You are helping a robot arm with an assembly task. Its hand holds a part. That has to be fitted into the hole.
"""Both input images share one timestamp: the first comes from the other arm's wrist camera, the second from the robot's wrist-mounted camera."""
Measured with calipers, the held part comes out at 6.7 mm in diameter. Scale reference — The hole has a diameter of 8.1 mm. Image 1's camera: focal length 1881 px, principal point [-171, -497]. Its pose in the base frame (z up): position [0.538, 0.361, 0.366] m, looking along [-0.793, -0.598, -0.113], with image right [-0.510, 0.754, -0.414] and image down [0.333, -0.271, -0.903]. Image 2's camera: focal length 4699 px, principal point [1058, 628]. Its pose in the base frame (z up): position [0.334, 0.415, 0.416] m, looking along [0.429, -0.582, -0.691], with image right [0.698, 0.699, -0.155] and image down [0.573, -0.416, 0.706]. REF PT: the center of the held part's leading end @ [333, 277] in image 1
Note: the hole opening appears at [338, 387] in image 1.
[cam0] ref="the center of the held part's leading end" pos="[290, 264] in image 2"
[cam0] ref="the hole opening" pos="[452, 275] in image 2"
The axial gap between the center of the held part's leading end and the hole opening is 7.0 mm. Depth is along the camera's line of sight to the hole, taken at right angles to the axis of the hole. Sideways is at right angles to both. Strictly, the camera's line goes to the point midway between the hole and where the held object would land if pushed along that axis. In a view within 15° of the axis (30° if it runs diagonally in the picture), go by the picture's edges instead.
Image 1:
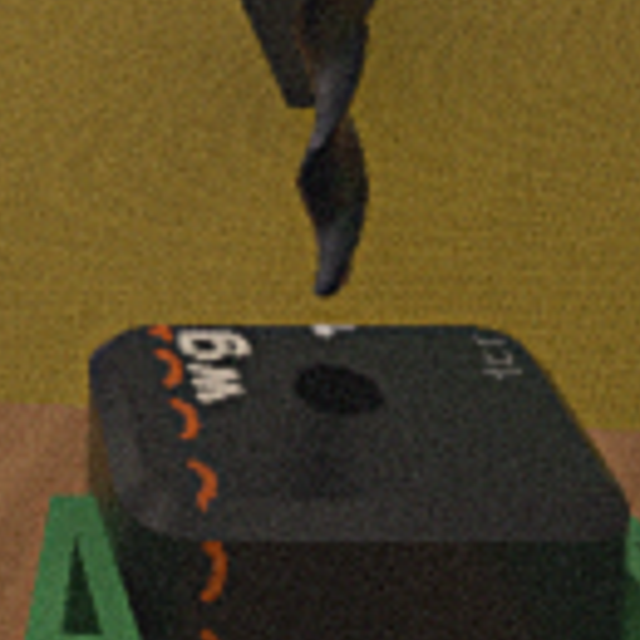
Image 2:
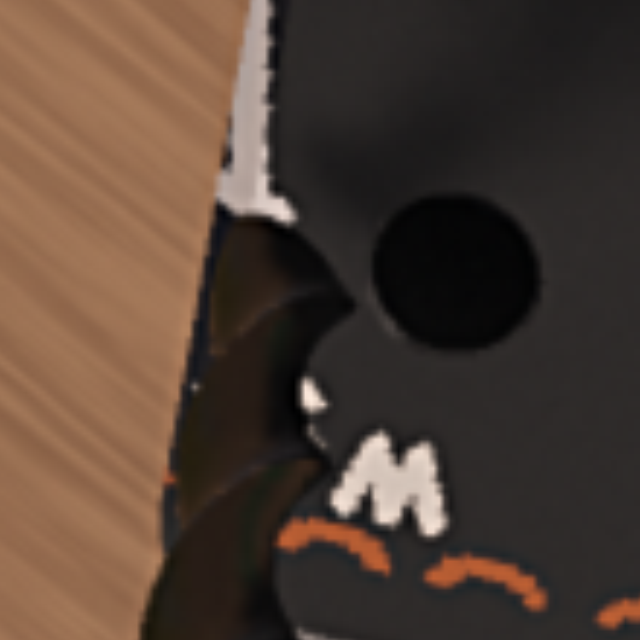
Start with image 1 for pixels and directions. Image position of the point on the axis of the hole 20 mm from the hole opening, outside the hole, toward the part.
[346, 186]

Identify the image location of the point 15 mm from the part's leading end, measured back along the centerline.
[331, 143]

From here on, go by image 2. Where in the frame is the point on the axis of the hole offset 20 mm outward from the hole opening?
[379, 411]

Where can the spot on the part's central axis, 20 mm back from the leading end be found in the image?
[257, 452]

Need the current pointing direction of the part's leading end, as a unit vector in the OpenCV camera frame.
[-0.07, -0.47, 0.88]

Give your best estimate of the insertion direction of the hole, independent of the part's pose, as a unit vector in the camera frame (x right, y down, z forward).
[0.04, -0.37, 0.93]

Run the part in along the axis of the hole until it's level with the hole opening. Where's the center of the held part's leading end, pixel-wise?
[318, 221]

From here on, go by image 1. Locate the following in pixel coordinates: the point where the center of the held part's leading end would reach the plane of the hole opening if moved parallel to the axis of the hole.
[330, 344]

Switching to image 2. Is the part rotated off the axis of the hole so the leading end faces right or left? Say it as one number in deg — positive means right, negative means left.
-9

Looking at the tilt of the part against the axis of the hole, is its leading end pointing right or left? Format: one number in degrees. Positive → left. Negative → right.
9

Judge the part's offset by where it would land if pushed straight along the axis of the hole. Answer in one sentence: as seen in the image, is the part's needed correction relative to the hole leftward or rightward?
Its needed correction is rightward.

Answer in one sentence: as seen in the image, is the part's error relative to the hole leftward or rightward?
Its error is leftward.

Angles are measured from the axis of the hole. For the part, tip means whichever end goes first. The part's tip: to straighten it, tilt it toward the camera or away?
Away, by 2°.

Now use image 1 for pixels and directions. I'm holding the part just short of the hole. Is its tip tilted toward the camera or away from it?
Away from the camera.

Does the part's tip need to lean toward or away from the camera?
It needs to lean toward the camera.

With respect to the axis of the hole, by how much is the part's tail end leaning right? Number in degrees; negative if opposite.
-2
